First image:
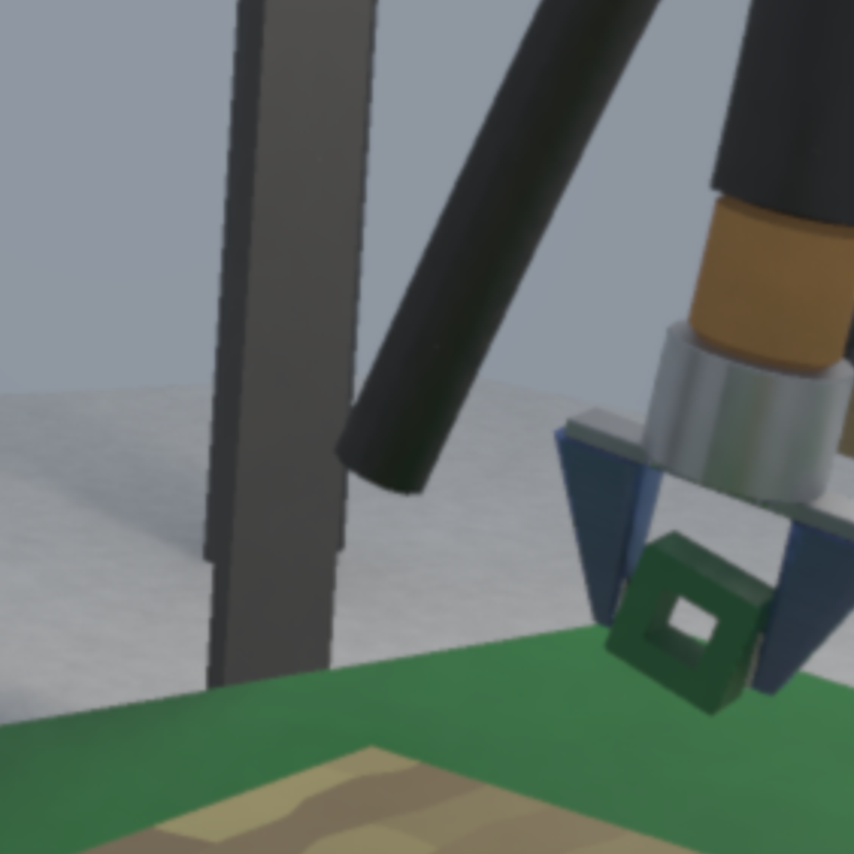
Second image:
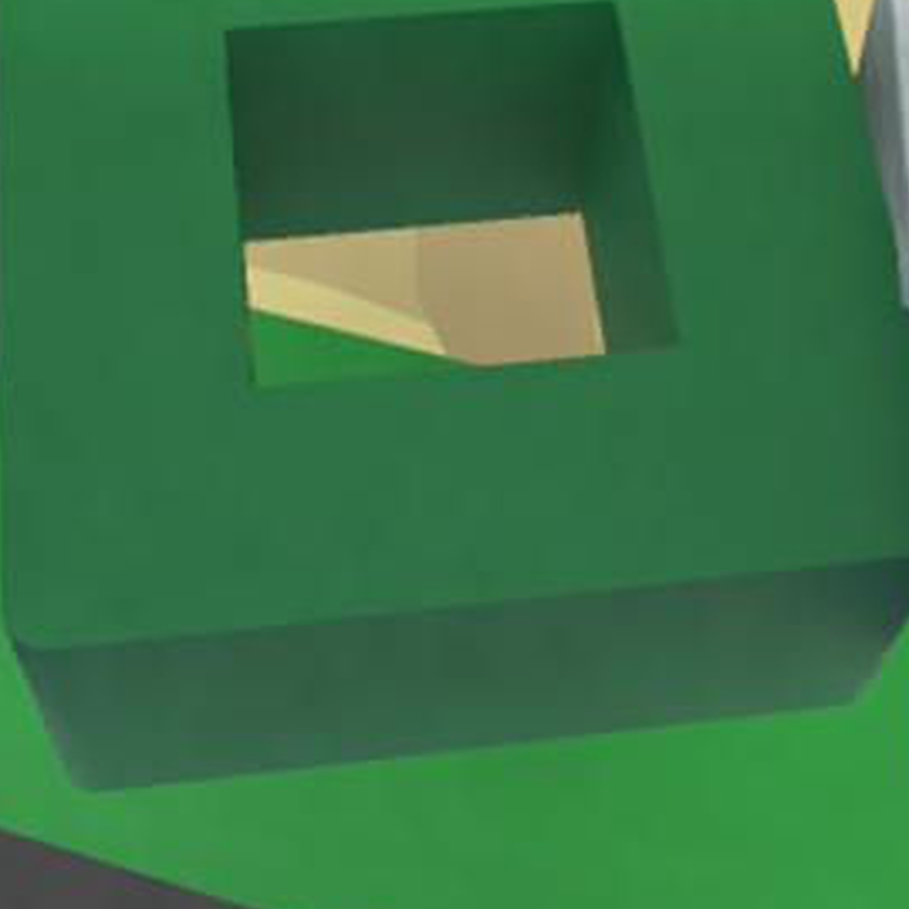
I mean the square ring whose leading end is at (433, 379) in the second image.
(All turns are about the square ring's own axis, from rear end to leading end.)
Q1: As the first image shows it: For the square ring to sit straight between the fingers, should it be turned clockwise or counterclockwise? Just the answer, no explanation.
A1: counterclockwise

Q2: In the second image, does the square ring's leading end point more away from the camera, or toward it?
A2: away

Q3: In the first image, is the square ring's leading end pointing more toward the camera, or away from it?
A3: toward
